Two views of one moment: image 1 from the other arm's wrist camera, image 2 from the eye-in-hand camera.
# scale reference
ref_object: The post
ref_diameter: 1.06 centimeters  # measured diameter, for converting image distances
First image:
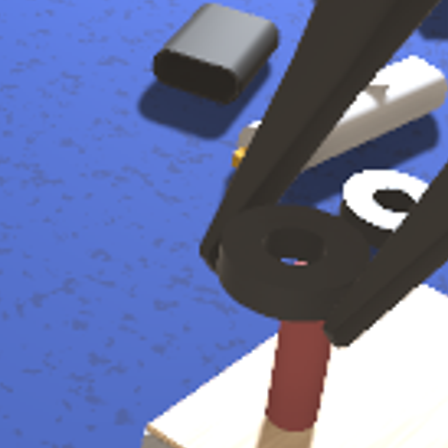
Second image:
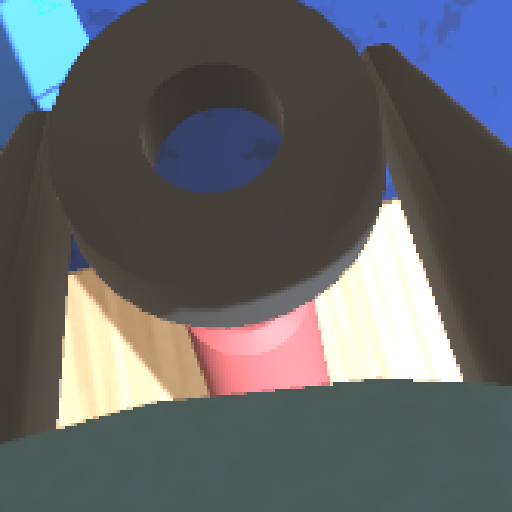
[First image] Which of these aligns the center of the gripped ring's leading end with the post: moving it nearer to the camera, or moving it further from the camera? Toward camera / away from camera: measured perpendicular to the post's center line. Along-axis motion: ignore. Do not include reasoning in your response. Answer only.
further
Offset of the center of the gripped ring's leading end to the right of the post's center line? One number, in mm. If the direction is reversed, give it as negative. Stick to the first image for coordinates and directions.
-4.7
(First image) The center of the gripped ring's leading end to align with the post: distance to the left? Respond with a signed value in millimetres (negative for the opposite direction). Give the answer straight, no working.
-4.7
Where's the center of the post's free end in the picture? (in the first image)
(317, 270)
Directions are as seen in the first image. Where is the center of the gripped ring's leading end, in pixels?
(290, 277)
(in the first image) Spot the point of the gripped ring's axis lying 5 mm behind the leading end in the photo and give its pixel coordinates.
(293, 255)
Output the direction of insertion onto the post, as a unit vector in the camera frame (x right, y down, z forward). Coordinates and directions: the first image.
[-0.03, 0.79, 0.61]
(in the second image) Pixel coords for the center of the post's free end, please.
(242, 281)
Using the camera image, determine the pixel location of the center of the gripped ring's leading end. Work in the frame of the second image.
(223, 169)
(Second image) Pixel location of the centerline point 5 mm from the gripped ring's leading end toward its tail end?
(215, 139)
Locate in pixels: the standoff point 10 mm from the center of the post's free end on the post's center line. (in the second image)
(226, 222)
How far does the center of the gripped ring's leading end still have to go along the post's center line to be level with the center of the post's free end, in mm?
2.4 mm
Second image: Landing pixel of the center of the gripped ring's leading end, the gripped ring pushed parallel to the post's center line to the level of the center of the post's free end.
(226, 184)
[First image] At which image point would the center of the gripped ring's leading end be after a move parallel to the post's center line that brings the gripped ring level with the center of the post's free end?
(288, 288)
